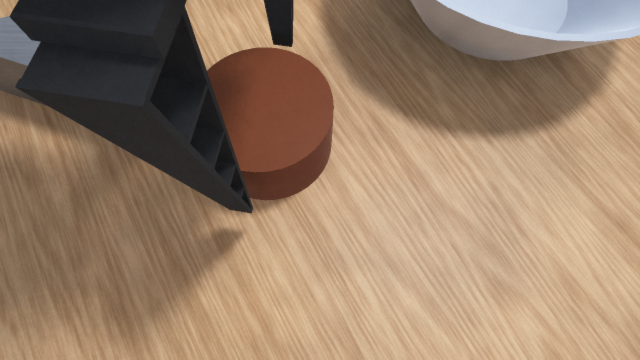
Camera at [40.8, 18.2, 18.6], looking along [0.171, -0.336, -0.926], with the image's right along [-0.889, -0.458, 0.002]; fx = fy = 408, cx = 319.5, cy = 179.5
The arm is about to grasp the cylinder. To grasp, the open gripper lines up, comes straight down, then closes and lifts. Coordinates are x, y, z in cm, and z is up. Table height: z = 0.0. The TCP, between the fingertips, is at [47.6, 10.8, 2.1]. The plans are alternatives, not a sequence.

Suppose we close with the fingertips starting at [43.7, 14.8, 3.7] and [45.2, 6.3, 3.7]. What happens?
The fingers miss it, and close on air.

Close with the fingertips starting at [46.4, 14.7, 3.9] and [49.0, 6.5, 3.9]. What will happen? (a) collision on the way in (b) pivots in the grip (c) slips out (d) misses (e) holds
d

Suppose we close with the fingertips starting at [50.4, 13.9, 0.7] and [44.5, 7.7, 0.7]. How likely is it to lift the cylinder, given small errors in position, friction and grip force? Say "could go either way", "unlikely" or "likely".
likely

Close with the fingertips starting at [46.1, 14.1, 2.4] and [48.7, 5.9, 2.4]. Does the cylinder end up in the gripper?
Yes.

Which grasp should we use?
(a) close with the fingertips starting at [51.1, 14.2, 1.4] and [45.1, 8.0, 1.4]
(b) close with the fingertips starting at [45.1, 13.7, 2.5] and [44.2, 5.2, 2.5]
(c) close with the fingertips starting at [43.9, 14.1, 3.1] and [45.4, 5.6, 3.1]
(a)

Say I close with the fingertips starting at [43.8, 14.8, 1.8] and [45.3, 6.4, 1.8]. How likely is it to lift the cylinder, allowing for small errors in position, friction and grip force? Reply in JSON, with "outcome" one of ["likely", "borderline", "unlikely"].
{"outcome": "unlikely"}

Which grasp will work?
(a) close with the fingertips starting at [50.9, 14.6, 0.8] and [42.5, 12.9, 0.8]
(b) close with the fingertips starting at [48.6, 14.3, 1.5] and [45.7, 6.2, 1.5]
(b)
